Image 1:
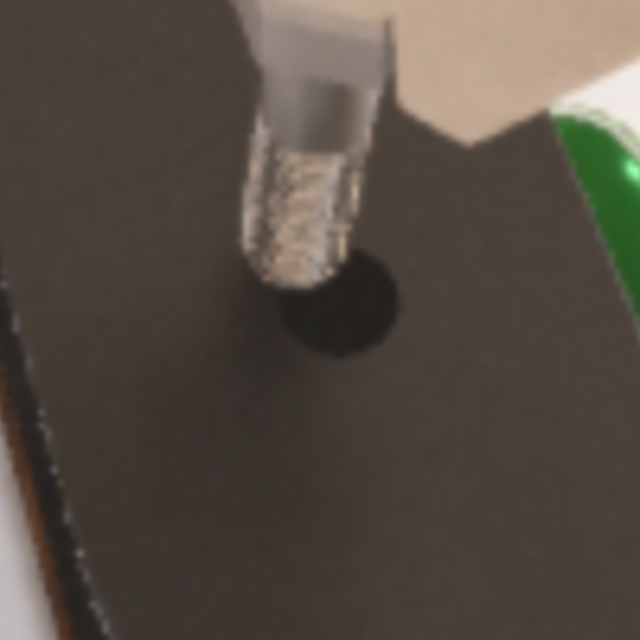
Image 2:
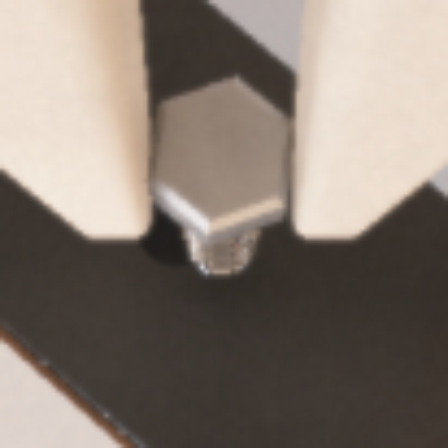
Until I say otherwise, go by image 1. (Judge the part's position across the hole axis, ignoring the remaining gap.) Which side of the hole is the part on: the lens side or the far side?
the far side

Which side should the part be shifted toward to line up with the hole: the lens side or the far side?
the lens side

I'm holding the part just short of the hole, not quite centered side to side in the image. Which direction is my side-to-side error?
Leftward.

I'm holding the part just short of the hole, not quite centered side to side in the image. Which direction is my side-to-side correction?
Rightward.
